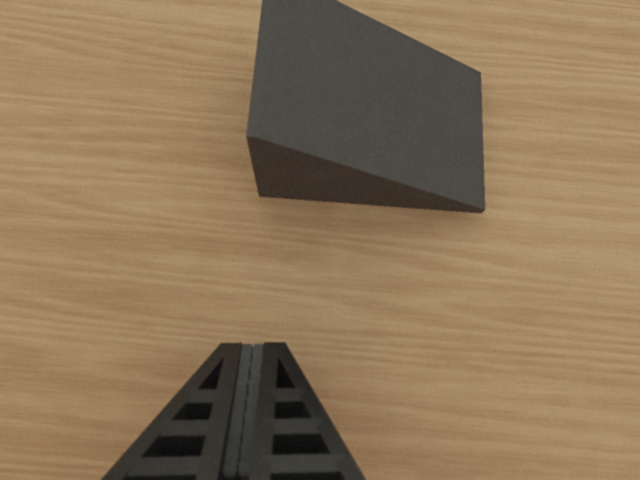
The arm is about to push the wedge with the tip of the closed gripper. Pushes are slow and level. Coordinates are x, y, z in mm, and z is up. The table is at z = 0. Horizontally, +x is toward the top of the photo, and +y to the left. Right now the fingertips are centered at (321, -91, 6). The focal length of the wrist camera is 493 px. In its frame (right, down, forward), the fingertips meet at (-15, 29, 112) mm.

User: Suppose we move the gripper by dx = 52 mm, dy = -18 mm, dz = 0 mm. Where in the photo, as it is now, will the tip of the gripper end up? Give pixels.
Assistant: (331, 162)

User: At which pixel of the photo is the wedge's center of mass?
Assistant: (347, 110)

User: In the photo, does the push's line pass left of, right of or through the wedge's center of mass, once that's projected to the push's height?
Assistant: Through it

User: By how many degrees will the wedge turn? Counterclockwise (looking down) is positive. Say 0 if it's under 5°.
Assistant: 0
